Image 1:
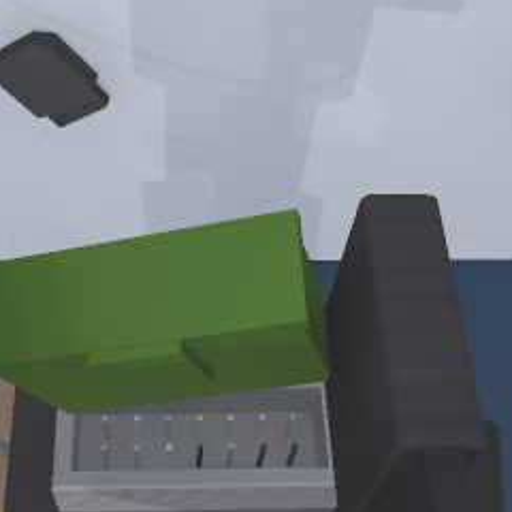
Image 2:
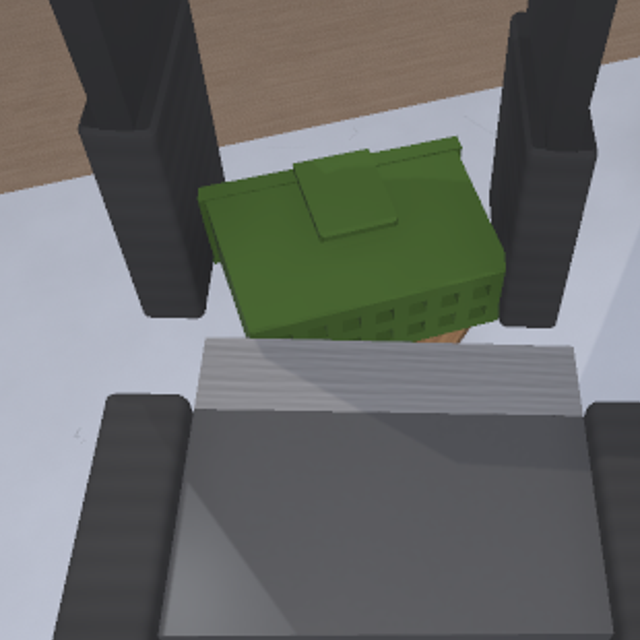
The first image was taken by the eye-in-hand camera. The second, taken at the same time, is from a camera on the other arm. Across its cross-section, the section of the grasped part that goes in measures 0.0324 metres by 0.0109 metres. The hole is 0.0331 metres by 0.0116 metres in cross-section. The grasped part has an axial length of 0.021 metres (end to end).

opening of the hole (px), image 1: (200, 427)
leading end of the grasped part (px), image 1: (195, 354)
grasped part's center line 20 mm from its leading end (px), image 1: (134, 295)
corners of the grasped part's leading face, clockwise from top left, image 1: (71, 331), (324, 292), (333, 381), (70, 415)
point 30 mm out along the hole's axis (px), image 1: (212, 310)
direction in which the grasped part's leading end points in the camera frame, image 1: [0.26, 0.32, 0.91]
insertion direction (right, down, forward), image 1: [-0.07, 0.50, 0.86]
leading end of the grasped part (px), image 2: (384, 326)
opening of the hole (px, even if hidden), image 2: (393, 389)
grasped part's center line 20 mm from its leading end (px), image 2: (335, 202)
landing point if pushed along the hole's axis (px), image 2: (383, 411)
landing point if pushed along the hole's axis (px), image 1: (192, 401)
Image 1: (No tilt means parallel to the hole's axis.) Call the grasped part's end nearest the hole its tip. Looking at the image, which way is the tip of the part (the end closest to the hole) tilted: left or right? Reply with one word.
right
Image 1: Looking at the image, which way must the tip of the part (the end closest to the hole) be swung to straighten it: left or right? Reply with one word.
left
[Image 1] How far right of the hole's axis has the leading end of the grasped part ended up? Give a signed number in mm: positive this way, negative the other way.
-1.4
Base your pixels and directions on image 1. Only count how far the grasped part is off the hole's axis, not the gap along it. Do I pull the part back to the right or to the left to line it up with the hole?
right
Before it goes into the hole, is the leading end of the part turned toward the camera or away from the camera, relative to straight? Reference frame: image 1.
away
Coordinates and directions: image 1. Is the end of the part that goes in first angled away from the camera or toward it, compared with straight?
away
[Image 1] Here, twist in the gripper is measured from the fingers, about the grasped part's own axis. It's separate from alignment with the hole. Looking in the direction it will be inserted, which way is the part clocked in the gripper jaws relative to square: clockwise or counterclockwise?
Counterclockwise
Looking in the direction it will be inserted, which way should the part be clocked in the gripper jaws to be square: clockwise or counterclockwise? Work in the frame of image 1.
Clockwise
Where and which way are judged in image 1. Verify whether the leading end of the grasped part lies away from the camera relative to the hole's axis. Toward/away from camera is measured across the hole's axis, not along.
yes
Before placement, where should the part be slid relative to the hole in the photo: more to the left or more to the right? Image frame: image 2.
It should be slid more to the right.
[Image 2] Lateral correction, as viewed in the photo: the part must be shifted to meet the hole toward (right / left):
Right
